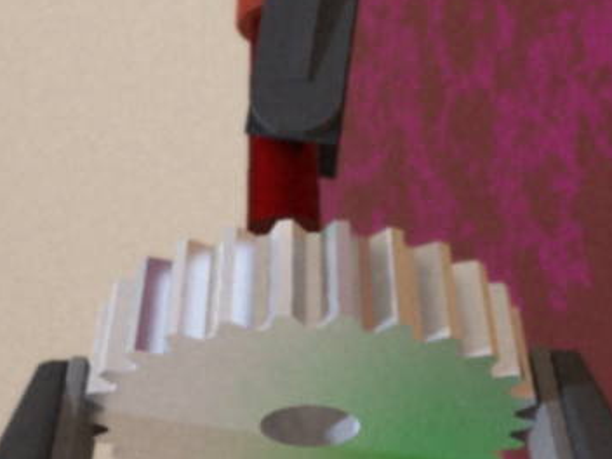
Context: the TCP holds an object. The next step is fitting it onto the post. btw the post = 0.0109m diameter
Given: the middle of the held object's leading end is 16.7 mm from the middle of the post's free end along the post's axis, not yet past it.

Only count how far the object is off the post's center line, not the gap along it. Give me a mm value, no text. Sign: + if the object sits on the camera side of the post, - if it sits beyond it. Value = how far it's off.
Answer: 6
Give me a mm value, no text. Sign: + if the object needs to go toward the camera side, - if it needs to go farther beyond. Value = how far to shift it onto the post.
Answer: -6
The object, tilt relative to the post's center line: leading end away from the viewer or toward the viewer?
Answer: away
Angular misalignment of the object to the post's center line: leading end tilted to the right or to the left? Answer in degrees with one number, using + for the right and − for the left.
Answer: 1
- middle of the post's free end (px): [283, 229]
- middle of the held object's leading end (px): [308, 337]
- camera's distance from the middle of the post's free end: 13.7 cm
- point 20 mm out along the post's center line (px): [284, 377]
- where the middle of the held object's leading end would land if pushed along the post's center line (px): [306, 213]
